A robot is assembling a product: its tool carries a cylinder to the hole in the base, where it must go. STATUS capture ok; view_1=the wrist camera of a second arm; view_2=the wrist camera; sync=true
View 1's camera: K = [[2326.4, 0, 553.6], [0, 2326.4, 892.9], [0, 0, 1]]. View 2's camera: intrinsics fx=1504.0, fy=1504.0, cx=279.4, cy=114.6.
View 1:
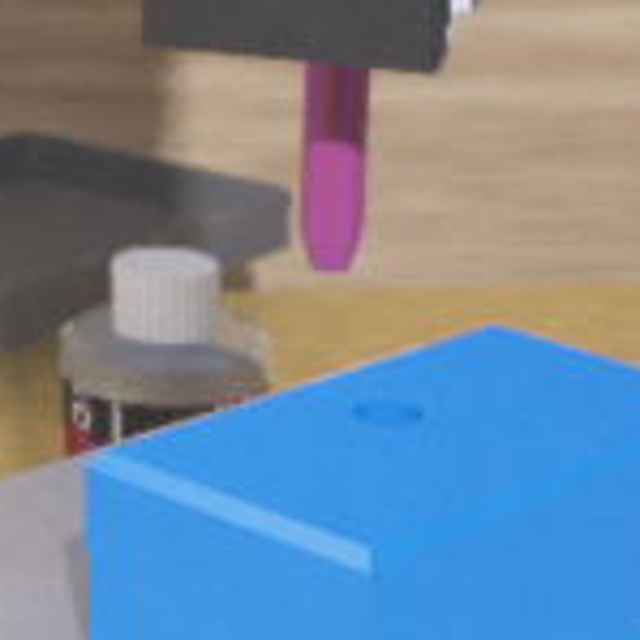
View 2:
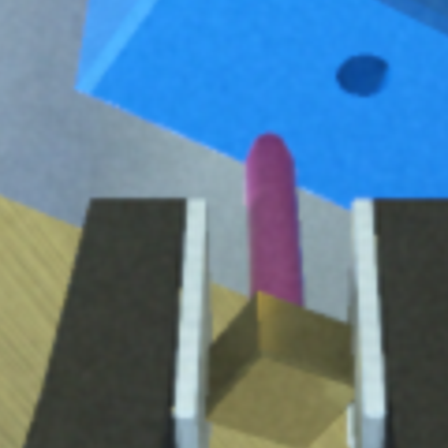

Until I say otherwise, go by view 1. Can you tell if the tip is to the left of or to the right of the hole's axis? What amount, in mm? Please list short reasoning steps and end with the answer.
Tip at (329, 268), hole at (387, 412)
Gap along the axis ≈ 17.4 mm
Pushed straight in, it lands at (323, 449)
Its miss has a component of 62.0 px to the left
Scale that way ≈ 10.27 px/mm
Offset = 62.0 / 10.27 = 6.0 mm
Answer: 6.0 mm left

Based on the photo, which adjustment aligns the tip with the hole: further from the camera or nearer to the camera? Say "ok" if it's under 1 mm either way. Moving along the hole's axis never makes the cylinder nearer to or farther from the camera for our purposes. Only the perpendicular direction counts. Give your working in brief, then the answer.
View 1: tip at (329, 268), hole at (387, 412)
View 2: tip at (268, 144), hole at (364, 75)
Let g be the gap along the axis, d the offset away from view 1's camera, and s the offset to the right in view 1
s ≈ -6.0 mm
In view 1 it looks 12.7 mm out along the axis: 0.94 g + 0.33 d = 12.7
In view 2 it looks -11.6 mm across the axis (right is positive): 1.0 d + 0.05 s = -11.6
Solving: g = 17.5 mm, d = -11.3 mm
Answer: Further

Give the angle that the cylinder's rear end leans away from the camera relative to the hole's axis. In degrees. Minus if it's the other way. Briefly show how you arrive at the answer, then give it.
If it were straight, the cylinder would be seen about 74° from end-on
It's seen about 76° from end-on
Its rear end leans 76 - 74 = 2° further from the camera, so its tip points nearer to the camera
Answer: 2
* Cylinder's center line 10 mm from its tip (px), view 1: (334, 156)
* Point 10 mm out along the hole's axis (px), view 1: (391, 314)
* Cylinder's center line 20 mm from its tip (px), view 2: (275, 273)
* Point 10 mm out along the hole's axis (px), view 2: (367, 129)
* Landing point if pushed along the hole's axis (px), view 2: (269, 48)

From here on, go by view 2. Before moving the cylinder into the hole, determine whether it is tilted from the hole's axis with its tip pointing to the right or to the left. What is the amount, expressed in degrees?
2° left

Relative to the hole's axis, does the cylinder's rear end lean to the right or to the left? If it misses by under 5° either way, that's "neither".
neither
